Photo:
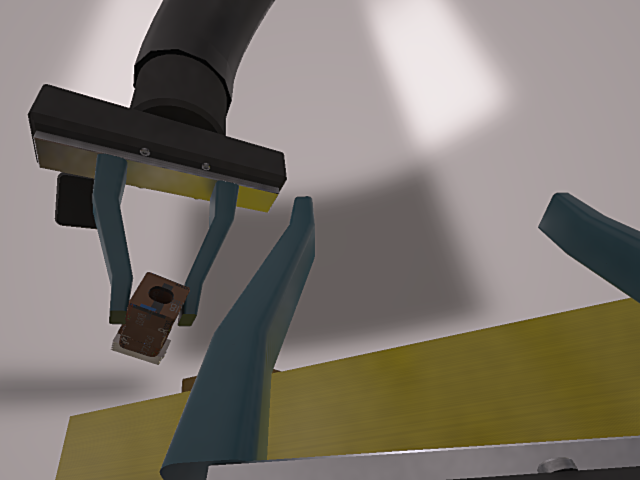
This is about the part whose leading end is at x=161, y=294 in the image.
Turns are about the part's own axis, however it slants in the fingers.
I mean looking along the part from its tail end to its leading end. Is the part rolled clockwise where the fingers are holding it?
No
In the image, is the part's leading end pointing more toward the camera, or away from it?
Toward
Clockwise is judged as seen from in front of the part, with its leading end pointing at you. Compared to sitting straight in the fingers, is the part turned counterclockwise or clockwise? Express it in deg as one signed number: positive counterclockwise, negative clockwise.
-19
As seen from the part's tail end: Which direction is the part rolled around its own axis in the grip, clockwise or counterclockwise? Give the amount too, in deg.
Counterclockwise, 19°
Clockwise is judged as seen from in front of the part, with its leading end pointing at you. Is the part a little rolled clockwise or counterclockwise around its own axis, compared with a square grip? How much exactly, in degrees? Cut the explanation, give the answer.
Clockwise, 19°
